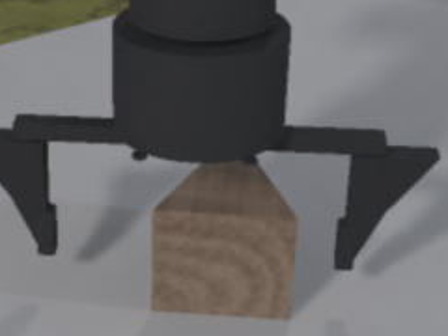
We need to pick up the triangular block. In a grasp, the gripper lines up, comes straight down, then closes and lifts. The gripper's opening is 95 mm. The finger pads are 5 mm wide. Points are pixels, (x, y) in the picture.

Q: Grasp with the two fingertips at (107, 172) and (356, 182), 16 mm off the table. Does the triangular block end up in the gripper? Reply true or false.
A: false
